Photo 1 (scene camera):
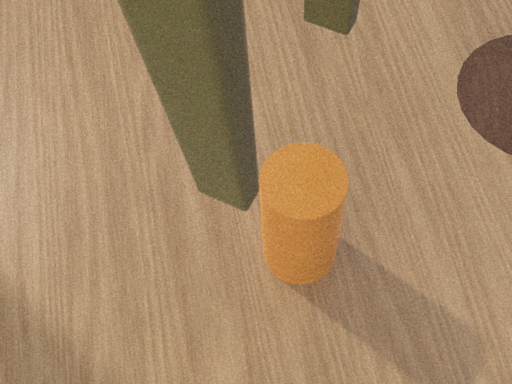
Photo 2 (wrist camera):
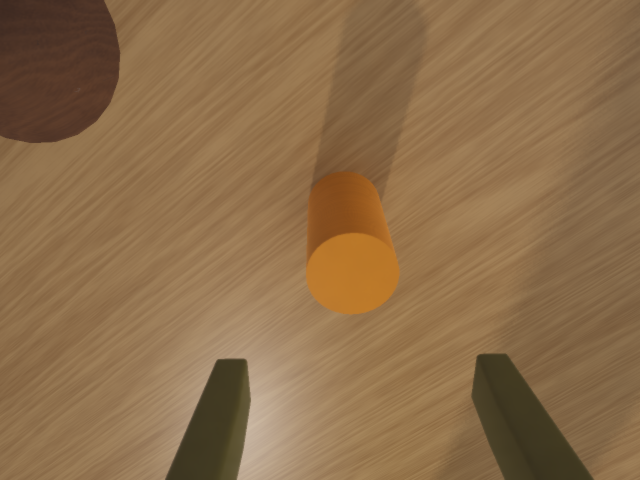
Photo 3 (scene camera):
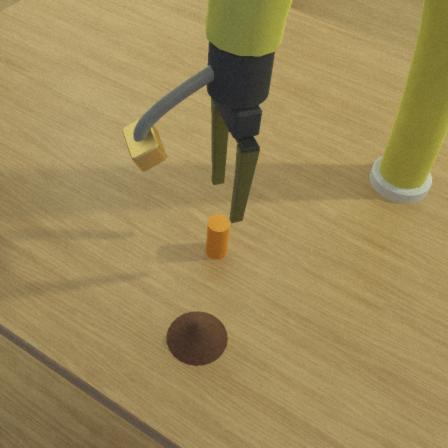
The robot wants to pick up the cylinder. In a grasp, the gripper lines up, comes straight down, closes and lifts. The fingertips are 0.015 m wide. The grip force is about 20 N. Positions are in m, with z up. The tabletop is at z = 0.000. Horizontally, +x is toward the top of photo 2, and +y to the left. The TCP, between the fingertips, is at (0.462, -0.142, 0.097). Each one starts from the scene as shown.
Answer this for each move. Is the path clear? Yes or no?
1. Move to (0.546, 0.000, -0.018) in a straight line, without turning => No
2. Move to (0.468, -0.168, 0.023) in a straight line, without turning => No
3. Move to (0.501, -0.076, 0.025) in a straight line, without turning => No
